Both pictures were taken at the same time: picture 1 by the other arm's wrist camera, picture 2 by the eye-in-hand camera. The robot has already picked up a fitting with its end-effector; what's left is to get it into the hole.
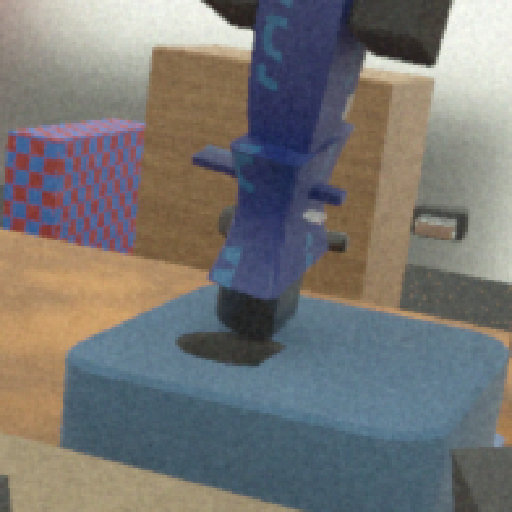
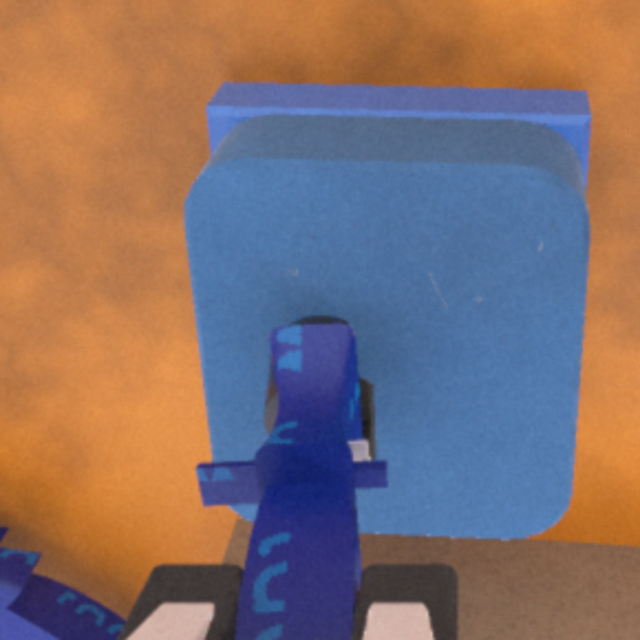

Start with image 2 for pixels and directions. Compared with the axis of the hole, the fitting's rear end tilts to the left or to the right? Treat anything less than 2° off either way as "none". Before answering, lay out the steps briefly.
Tip at (322, 351)
30 mm back along its center line: (309, 550)
If it were straight, that would be at (272, 519)
The difference has a component of 44.0 px to the right
At about 9.84 px/mm, that's 44.0 / 9.84 = 4.5 mm
Its rear end leans asin(4.5 / 30) = 9° that way, so its tip points to the left
So: right
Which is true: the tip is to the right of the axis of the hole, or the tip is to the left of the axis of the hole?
left
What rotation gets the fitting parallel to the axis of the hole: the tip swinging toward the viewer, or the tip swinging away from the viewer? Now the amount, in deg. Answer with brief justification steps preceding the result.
Tip at (322, 351)
30 mm back along its center line: (309, 550)
If it were straight, that would be at (272, 519)
The difference has a component of 25.1 px away from the viewer
At about 7.36 px/mm, that's 25.1 / 7.36 = 3.4 mm
Its rear end leans asin(3.4 / 30) = 7° that way, so its tip points toward the viewer
So: away, 7°
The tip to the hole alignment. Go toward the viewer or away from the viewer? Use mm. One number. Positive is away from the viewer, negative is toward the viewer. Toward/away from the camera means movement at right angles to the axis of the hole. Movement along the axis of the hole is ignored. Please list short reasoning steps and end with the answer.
Image 2: tip at (322, 351), hole at (336, 420)
Image 1: tip at (259, 320), hole at (235, 348)
Let g be the gap along the axis, d the offset away from image 2's camera, and s the offset to the right in image 2
s ≈ -4.1 mm
In image 2 it looks -7.9 mm out along the axis: 0.63 g + 0.78 d + 0.02 s = -7.9
In image 1 it looks 4.2 mm out along the axis: 0.96 g - 0.22 d - 0.15 s = 4.2
Solving: g = 1.2 mm, d = -11.0 mm
So: 11.0
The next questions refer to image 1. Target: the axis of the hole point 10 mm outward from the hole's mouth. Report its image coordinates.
(244, 273)
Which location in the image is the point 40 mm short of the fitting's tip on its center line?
(315, 31)
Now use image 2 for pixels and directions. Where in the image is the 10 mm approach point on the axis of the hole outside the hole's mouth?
(323, 470)
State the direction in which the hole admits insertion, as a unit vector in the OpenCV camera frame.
[0.06, -0.43, 0.90]
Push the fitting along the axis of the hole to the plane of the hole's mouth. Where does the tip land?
(323, 346)
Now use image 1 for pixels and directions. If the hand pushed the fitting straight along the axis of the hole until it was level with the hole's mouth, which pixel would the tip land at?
(258, 328)
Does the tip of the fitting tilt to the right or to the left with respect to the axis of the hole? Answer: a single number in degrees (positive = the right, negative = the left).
-4
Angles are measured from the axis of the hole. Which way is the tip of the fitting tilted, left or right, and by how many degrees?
Left, 4 degrees
